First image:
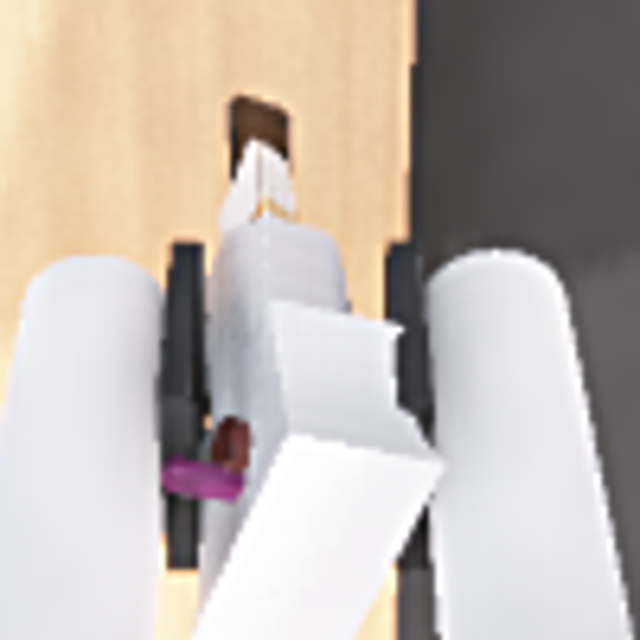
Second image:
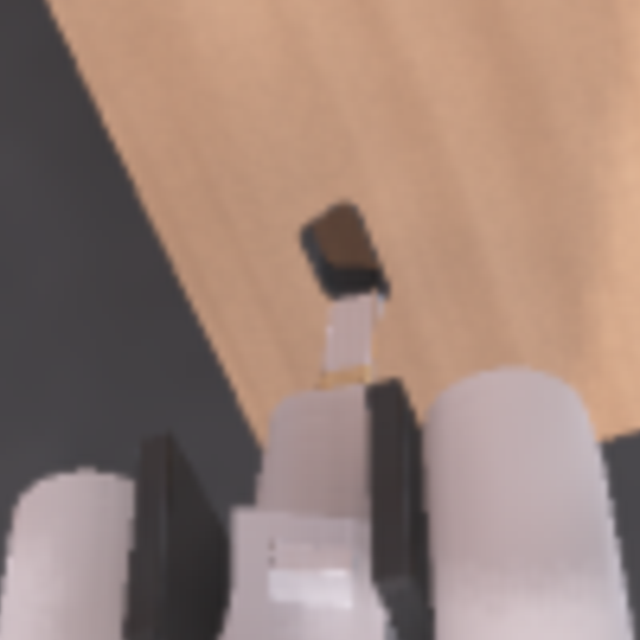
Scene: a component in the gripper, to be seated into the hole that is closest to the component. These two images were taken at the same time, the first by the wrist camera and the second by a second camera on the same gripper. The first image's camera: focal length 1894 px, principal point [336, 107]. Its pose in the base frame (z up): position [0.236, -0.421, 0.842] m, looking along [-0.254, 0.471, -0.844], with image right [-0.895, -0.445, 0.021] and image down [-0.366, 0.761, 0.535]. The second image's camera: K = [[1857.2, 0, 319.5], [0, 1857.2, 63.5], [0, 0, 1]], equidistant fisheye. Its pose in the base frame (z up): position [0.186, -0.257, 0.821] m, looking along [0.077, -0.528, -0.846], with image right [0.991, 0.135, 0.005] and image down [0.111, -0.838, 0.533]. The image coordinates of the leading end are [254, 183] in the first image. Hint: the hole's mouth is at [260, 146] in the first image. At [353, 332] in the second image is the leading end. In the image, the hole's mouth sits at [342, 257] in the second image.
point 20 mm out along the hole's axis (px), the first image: [256, 295]
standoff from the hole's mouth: 7.4 mm
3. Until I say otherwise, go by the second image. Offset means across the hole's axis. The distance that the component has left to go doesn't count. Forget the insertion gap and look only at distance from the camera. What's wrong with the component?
Too far from the camera.
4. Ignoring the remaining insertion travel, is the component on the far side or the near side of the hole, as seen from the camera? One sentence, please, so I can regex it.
It is on the far side.
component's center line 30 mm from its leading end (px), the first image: [296, 447]
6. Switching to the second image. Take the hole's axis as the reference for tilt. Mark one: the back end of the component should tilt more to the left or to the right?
right
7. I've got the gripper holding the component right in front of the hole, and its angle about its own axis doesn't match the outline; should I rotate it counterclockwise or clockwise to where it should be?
Rotate it 21° counterclockwise.
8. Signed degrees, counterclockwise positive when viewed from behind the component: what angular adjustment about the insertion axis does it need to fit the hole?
+21
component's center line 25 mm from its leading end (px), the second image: [317, 593]
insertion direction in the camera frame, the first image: [-0.02, -0.54, 0.84]
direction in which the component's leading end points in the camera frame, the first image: [-0.13, -0.55, 0.83]
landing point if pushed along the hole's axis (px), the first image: [256, 132]
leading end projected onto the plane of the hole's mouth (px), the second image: [352, 269]
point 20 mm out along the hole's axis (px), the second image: [347, 442]
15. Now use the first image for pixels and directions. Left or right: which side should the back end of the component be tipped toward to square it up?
Left
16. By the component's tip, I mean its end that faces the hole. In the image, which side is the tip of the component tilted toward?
Left
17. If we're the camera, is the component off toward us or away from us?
toward us
